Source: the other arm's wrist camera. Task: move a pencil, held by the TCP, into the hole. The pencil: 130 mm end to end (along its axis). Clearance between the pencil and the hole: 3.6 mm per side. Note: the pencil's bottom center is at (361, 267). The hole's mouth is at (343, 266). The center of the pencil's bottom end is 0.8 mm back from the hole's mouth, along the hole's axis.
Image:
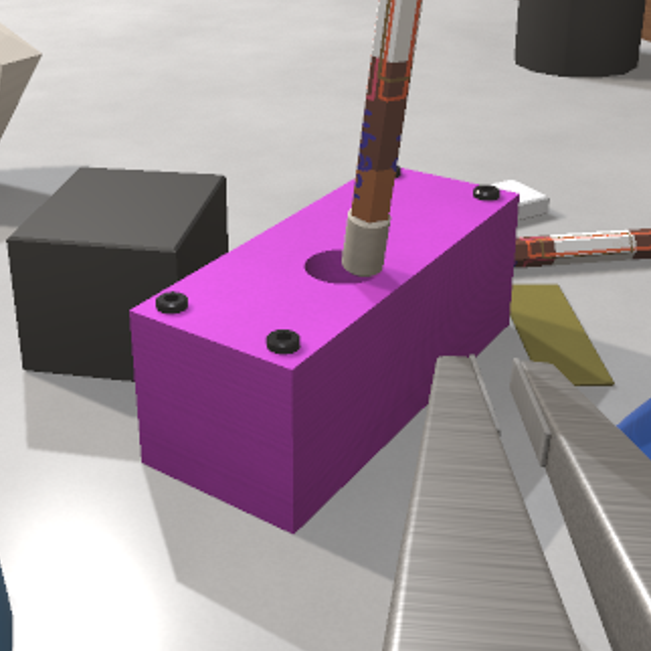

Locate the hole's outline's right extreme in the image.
(383, 267)

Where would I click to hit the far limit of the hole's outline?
(344, 249)

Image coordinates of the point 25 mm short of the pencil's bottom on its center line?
(378, 156)

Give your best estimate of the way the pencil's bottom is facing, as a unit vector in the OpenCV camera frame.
[-0.05, 0.83, 0.56]

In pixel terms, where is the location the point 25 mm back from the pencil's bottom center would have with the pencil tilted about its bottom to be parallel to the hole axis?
(364, 144)

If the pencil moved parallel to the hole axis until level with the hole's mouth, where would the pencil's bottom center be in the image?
(361, 271)

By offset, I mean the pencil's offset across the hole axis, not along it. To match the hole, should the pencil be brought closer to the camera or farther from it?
Farther

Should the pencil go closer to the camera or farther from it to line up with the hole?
Farther

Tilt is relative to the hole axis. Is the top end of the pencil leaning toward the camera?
Yes

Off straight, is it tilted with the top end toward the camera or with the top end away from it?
Top toward

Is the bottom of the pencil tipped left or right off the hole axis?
left

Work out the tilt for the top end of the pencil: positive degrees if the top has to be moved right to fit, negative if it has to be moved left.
-6°

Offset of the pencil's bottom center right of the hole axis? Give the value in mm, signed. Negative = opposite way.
+4

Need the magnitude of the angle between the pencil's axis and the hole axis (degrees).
12
